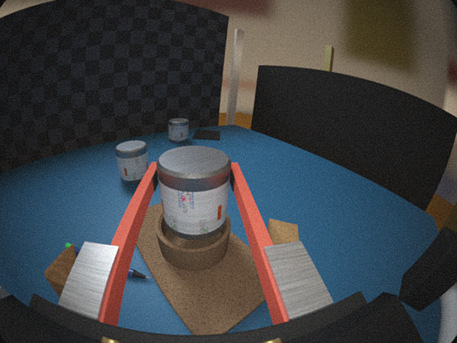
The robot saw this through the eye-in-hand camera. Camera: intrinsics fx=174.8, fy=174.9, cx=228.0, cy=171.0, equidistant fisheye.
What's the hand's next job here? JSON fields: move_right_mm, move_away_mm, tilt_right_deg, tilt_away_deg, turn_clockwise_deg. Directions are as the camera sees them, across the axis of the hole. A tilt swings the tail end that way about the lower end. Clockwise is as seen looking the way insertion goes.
{"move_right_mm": -2.3, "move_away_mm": -1.2, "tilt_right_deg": 1, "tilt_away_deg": 0, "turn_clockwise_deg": 0}
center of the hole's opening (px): (192, 221)
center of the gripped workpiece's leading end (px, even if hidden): (195, 218)
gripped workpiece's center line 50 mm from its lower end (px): (193, 160)
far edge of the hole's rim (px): (192, 201)
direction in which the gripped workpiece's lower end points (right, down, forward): [-0.08, 0.89, 0.45]
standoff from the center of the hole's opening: 1.6 mm
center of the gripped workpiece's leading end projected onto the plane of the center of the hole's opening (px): (195, 220)
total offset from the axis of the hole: 2.6 mm
